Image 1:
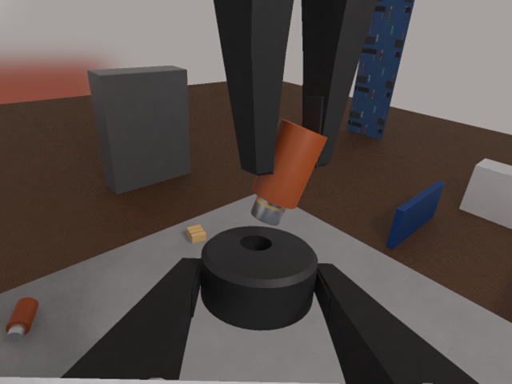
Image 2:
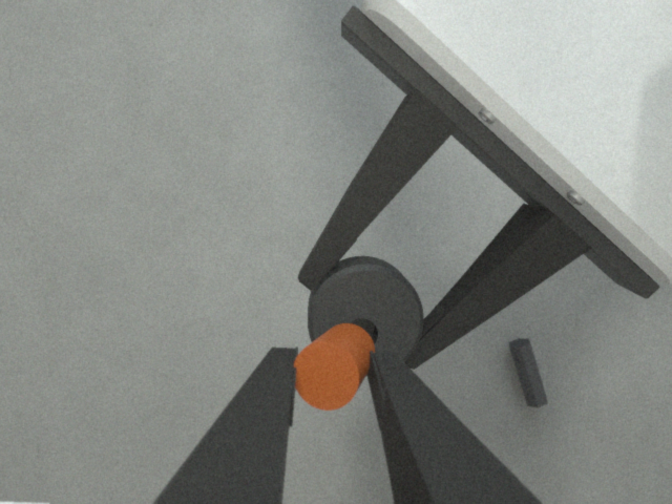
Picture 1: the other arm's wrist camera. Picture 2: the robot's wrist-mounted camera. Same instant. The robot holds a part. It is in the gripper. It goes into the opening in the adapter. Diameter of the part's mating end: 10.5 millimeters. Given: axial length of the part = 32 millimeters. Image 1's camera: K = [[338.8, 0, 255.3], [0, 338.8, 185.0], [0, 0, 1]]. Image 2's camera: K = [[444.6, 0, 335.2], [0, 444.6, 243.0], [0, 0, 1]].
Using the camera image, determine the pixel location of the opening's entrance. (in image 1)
[256, 242]
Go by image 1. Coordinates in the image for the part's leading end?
[264, 218]
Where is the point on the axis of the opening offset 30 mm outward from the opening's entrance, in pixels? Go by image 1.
[262, 156]
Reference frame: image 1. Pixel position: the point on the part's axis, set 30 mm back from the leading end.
[300, 135]
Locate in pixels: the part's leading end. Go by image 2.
[352, 345]
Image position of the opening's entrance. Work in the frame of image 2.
[361, 334]
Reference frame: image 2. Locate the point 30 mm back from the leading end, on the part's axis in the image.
[327, 372]
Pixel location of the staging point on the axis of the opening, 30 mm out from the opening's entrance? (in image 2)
[374, 376]
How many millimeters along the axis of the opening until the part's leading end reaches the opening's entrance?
8.1 mm
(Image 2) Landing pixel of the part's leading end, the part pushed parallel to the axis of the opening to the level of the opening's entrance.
[350, 335]
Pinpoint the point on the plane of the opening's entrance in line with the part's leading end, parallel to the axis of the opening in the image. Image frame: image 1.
[262, 239]
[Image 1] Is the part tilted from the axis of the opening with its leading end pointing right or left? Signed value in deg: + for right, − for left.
-18
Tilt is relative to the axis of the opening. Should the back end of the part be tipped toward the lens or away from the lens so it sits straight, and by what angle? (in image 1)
Toward the lens, 5°
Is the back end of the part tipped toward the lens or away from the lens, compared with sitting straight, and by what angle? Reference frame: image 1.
Away from the lens, 5°
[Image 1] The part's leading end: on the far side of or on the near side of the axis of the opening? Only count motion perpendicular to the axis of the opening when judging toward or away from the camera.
far side
